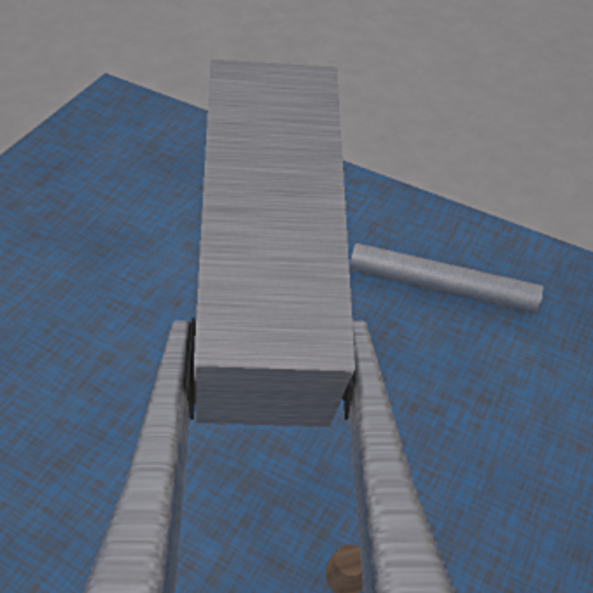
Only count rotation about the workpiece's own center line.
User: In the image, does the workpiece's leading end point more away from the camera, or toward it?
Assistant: Away
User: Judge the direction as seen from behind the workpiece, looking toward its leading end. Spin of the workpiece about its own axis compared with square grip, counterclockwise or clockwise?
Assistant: Clockwise
